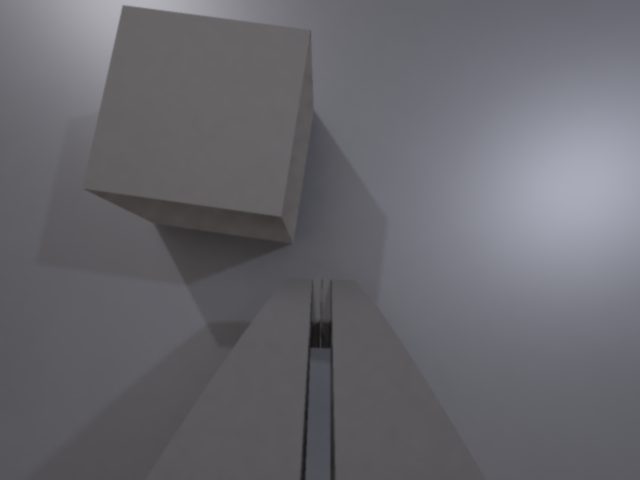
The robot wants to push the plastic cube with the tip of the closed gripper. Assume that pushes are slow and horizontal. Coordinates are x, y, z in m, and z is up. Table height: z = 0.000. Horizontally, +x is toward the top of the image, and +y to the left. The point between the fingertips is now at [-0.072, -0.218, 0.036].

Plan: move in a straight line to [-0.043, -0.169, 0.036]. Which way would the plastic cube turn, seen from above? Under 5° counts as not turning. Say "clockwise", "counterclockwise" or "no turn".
clockwise

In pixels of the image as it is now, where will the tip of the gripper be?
[138, 183]

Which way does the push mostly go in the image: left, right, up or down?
left

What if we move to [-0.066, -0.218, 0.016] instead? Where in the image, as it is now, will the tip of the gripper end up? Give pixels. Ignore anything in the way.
[321, 273]

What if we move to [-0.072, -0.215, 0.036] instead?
[308, 291]

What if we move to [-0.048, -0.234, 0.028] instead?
[377, 205]

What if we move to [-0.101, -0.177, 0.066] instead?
[100, 446]

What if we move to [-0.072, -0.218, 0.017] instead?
[321, 293]
